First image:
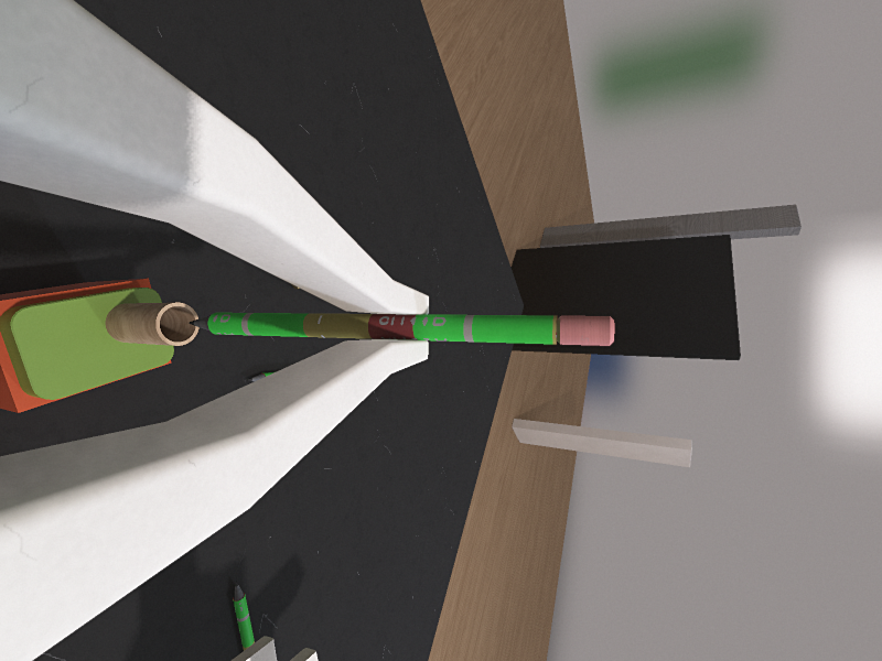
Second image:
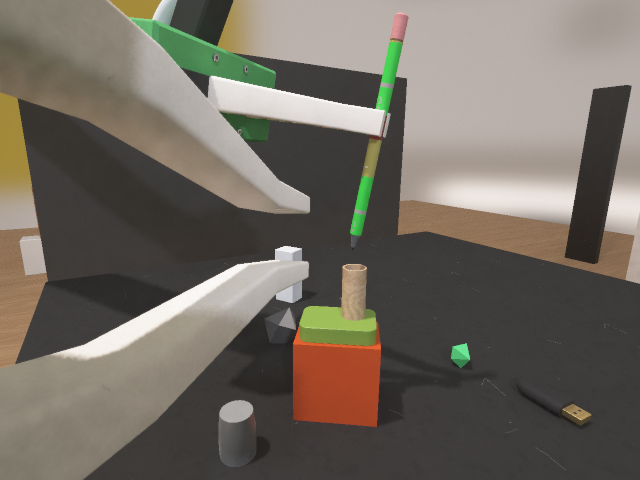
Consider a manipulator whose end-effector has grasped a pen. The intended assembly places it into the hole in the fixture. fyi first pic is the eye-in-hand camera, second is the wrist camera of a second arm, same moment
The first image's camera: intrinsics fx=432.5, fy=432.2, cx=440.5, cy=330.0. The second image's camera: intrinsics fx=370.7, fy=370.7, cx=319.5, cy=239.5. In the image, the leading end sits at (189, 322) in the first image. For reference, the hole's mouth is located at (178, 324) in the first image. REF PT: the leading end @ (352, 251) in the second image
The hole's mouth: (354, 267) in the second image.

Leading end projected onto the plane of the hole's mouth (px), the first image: (172, 322)
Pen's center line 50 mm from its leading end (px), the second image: (368, 174)
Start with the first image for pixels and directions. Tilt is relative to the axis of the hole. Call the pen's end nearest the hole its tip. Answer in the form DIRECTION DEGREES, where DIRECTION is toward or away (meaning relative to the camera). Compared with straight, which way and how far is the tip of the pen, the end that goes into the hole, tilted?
toward 10
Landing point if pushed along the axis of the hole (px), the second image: (351, 266)
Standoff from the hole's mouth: 11 mm
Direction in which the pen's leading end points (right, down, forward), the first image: [-0.95, -0.02, 0.31]
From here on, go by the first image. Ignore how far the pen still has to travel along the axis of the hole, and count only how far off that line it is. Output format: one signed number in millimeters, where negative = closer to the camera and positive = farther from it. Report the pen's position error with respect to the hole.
-2
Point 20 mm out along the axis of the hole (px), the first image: (213, 324)
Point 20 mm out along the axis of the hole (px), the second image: (355, 237)
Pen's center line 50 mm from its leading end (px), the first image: (312, 325)
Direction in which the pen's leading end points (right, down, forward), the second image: [-0.17, 0.94, 0.29]
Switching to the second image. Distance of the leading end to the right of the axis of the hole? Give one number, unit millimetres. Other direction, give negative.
-2
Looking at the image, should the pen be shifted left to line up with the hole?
No
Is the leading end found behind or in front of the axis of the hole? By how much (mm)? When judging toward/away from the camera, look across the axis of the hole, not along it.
Behind, 1 mm
